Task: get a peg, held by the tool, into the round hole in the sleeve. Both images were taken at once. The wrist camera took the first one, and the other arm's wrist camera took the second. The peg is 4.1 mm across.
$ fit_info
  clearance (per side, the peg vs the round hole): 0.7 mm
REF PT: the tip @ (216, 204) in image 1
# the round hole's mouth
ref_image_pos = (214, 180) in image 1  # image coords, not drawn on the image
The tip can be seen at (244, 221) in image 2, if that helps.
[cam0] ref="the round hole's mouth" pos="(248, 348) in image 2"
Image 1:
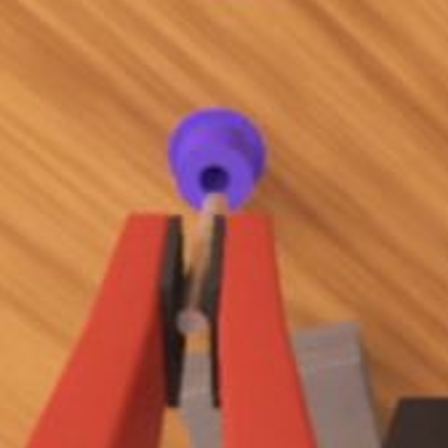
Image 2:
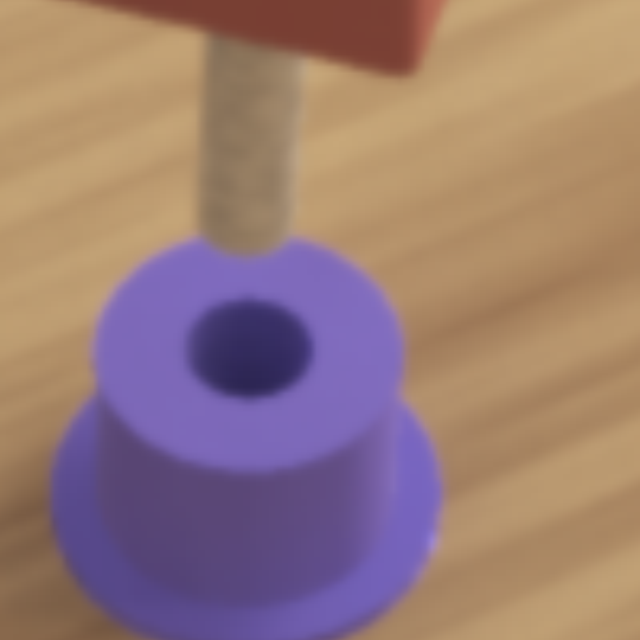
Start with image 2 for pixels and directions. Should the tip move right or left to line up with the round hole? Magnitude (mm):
0 mm
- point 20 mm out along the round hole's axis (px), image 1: (208, 237)
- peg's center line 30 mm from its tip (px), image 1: (195, 299)
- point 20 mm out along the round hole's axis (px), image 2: (254, 19)
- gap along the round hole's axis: 9 mm
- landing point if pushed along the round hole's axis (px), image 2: (242, 359)
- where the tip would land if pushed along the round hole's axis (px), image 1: (218, 180)
